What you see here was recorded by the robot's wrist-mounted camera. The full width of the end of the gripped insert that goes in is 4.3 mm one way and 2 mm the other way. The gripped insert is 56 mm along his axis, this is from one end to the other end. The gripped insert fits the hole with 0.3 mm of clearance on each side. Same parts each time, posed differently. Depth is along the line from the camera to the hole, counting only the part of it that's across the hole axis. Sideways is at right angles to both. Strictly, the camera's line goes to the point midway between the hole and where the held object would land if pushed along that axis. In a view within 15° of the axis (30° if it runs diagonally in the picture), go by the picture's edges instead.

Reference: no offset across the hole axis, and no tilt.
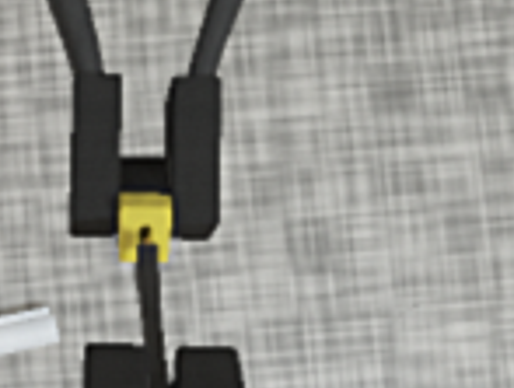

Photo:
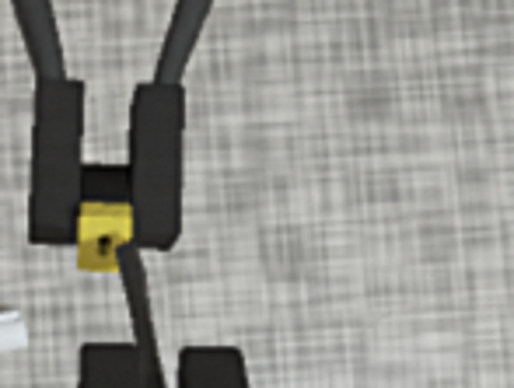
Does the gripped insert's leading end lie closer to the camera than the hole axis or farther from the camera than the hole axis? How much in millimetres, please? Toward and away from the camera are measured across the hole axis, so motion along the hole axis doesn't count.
Farther, 0.4 mm
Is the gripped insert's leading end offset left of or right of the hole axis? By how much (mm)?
Right, 4.4 mm
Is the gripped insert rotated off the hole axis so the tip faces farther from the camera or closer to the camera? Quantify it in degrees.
0°
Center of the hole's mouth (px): [104, 246]
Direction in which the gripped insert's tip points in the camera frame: [-0.03, -0.49, 0.87]
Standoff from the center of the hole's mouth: 0.2 mm

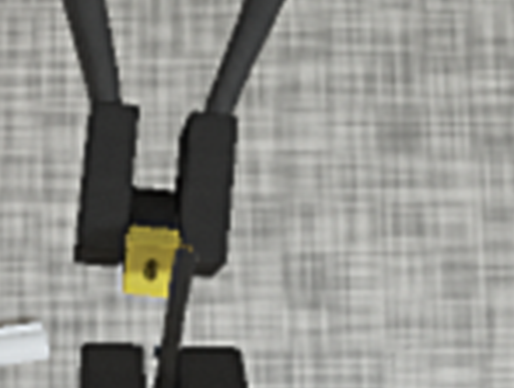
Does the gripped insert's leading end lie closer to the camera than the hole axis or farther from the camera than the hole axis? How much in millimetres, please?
Closer, 3.7 mm
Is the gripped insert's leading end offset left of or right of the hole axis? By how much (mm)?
Right, 6.5 mm
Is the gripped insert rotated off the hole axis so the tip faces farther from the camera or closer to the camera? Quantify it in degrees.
Farther, 2°
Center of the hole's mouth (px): [151, 270]
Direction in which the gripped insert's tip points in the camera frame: [0.18, -0.46, 0.87]
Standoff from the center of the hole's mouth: 1.3 mm

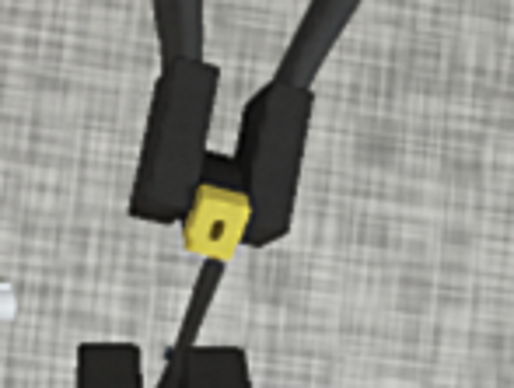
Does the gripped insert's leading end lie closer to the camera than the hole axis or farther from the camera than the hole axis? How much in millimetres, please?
Farther, 3.0 mm
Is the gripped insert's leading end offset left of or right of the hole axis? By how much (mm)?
Left, 1.7 mm
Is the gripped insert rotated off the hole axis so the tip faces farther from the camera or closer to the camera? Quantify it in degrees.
Farther, 6°
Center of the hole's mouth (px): [216, 230]
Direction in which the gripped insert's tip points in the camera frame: [0.29, -0.42, 0.86]
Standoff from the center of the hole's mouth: 7.4 mm

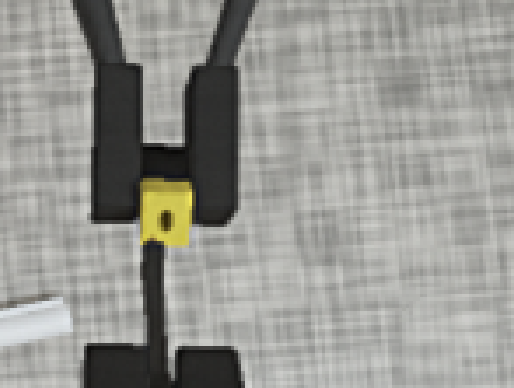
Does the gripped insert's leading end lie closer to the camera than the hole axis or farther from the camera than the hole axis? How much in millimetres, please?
Closer, 2.5 mm
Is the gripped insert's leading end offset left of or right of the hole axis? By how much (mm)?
Left, 3.1 mm
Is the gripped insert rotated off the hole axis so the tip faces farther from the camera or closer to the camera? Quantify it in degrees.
Closer, 1°
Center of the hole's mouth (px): [166, 221]
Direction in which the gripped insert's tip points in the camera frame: [0.06, -0.50, 0.87]
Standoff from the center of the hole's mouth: 13.5 mm

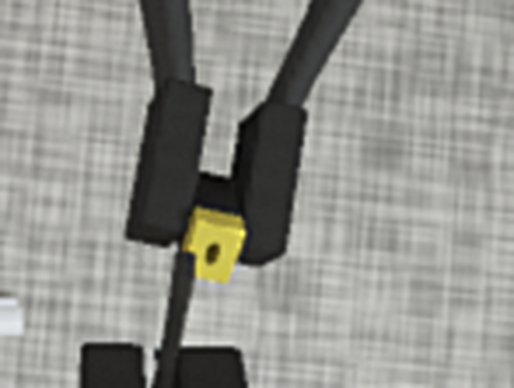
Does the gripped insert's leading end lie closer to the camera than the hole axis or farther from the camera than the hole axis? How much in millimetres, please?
Closer, 1.5 mm
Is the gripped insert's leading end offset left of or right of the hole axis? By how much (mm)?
Left, 4.9 mm
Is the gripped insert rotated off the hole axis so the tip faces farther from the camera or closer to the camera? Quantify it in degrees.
Farther, 4°
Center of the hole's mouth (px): [212, 253]
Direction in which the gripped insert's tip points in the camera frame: [0.19, -0.44, 0.88]
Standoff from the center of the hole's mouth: 2.9 mm

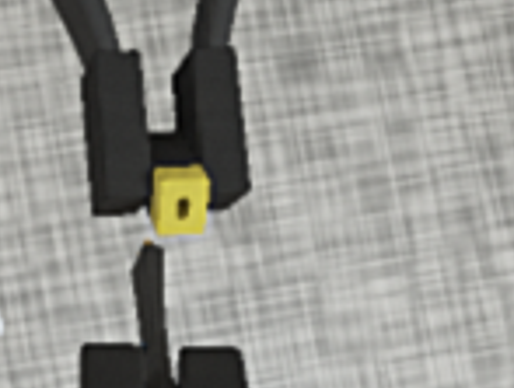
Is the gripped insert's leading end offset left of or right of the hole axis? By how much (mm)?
Left, 9.5 mm
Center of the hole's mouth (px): [183, 208]
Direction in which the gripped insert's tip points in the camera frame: [0.04, -0.48, 0.87]
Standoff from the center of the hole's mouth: 7.6 mm
